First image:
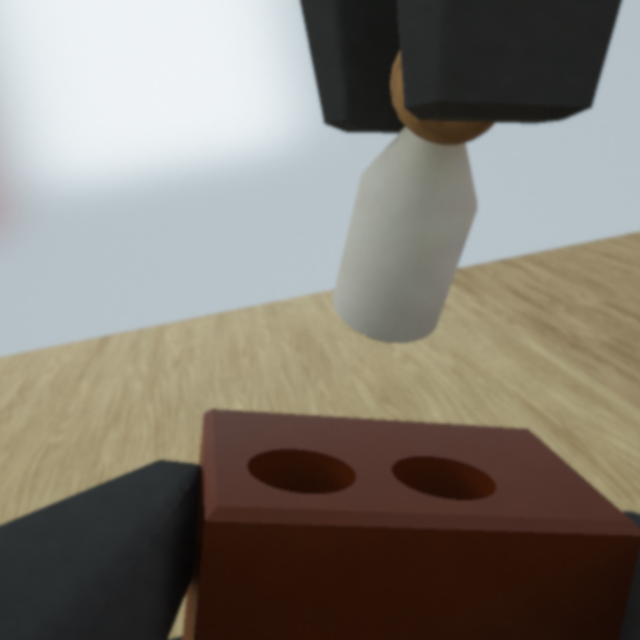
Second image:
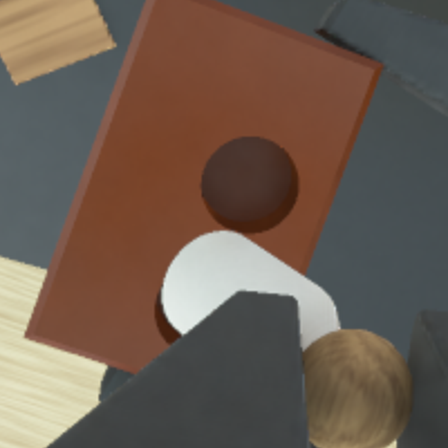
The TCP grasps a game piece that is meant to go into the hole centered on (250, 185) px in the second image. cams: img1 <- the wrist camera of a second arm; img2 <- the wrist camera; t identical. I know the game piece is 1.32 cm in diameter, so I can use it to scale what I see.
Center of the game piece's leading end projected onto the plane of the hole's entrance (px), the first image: (362, 464)

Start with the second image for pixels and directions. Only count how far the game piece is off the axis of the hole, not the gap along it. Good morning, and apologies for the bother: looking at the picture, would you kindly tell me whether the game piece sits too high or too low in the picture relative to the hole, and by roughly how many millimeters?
Too low, by 8.5 mm

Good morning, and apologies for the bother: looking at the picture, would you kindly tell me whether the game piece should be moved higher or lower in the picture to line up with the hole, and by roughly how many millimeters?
Higher, by 8.5 mm
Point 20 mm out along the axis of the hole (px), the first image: (469, 325)

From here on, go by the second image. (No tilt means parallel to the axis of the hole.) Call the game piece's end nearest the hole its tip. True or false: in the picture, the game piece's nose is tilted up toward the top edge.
True

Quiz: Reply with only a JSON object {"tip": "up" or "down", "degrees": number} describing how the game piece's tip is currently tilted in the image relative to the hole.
{"tip": "up", "degrees": 9}
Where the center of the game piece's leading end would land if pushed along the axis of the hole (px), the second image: (206, 248)
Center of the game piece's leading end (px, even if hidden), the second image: (212, 283)

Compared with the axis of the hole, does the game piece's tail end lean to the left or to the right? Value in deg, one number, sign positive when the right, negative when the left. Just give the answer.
25

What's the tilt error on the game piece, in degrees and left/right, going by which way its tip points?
25° left
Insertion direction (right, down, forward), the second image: [-0.12, -0.09, 0.99]
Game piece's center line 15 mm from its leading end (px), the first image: (415, 205)
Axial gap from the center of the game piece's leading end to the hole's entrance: 20.4 mm
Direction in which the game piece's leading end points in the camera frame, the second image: [-0.52, -0.23, 0.82]
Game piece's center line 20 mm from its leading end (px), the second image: (301, 353)

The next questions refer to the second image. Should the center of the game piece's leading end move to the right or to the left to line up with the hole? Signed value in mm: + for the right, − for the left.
6.1

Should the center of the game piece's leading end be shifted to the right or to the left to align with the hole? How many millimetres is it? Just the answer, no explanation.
6.1 mm right
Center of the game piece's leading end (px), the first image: (384, 310)
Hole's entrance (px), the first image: (443, 476)
